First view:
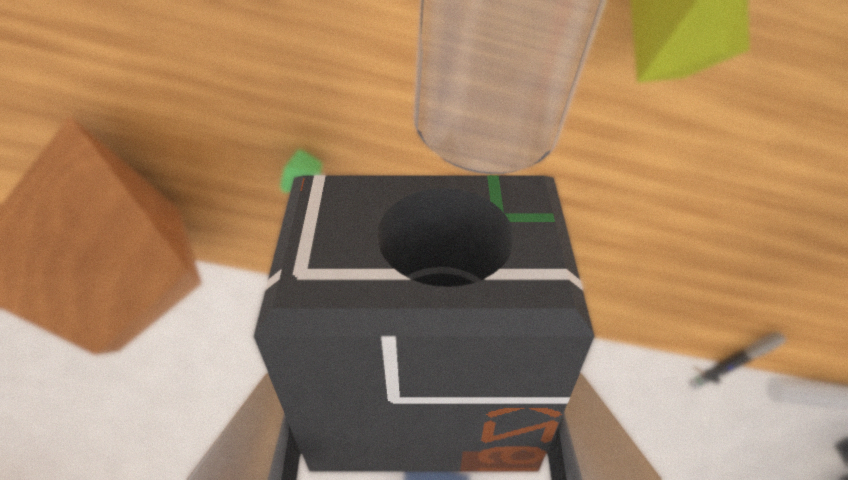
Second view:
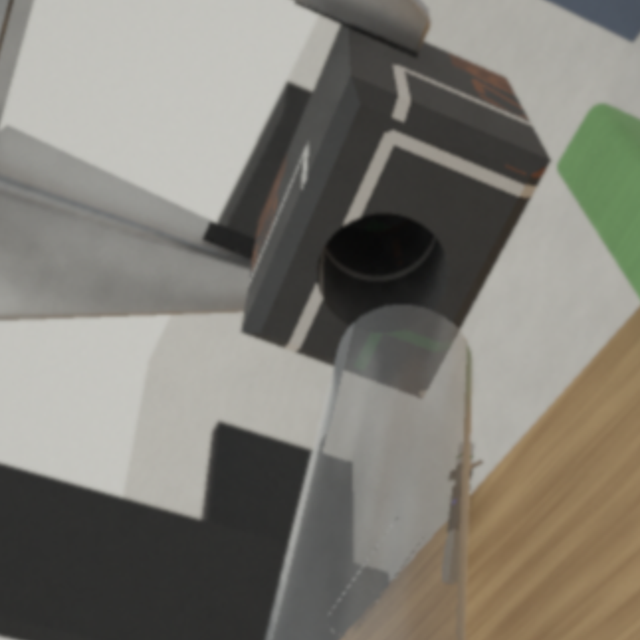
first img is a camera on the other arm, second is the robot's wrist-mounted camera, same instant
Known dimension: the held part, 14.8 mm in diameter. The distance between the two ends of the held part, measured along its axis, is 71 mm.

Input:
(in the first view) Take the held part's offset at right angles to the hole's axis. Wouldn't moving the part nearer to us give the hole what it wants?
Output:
Yes

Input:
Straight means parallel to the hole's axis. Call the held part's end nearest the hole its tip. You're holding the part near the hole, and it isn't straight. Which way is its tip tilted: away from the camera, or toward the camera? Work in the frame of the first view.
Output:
away

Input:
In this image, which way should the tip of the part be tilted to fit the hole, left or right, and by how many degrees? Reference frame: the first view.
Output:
Right, 4 degrees

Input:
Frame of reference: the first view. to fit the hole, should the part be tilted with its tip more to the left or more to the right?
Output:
right
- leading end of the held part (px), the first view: (485, 127)
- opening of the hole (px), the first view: (445, 233)
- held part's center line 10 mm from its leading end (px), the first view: (502, 38)
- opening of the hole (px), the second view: (382, 274)
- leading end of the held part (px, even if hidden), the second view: (404, 361)
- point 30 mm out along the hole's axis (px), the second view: (395, 412)
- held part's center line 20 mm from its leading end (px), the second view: (390, 468)
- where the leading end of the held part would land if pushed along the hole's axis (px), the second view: (399, 313)
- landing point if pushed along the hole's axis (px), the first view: (477, 209)
